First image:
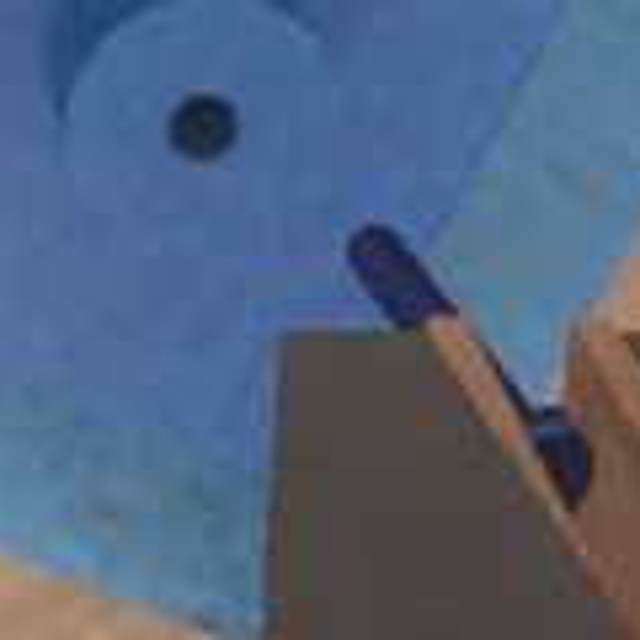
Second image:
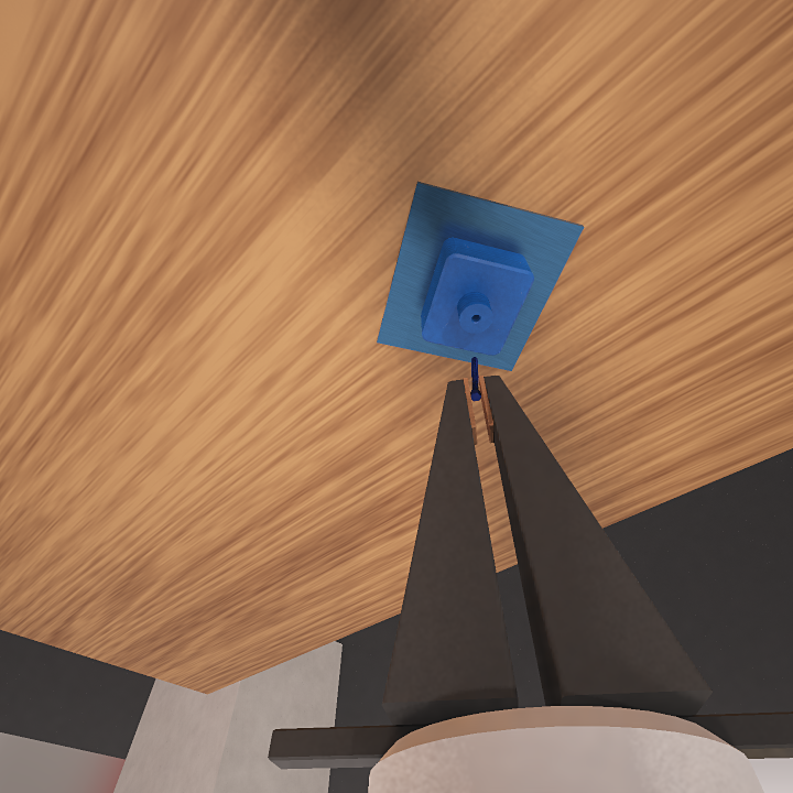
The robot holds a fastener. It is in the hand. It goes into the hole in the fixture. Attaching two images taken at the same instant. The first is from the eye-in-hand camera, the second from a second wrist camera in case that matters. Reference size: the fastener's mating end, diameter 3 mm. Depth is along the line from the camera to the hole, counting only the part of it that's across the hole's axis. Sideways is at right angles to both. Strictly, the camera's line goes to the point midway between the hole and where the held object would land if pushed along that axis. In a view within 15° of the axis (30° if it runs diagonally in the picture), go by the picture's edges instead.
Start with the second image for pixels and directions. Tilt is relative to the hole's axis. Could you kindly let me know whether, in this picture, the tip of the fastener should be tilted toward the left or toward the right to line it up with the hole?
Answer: The tip should be tilted toward the left.
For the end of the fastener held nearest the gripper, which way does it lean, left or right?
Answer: left
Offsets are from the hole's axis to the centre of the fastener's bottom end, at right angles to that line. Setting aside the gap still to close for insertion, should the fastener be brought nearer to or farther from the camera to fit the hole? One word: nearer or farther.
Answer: nearer
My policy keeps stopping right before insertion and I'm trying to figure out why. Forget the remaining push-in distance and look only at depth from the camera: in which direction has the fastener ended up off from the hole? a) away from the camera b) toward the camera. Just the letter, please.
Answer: a
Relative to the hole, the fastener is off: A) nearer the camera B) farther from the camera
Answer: B
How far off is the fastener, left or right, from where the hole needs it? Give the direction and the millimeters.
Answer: 5 mm left
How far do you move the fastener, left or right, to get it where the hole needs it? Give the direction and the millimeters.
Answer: 5 mm right
